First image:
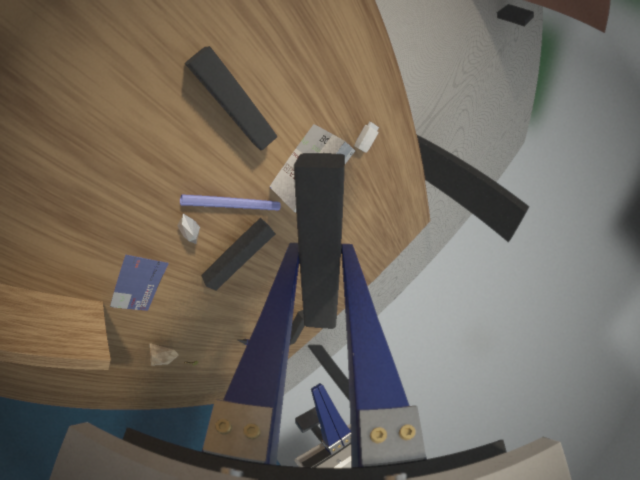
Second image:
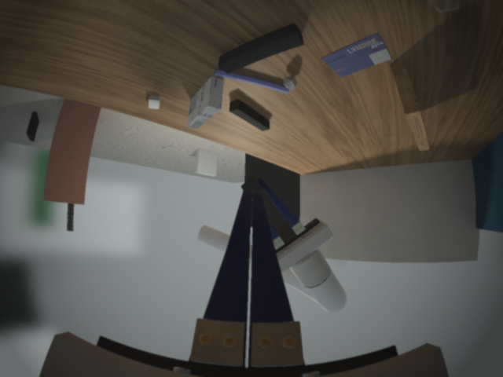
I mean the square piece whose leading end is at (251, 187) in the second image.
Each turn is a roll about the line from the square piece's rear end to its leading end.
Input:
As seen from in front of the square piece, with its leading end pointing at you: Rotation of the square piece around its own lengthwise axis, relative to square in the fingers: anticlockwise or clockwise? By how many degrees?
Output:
anticlockwise, 5 deg
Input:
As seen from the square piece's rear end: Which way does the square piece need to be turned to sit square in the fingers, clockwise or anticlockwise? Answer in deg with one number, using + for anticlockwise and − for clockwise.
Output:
5
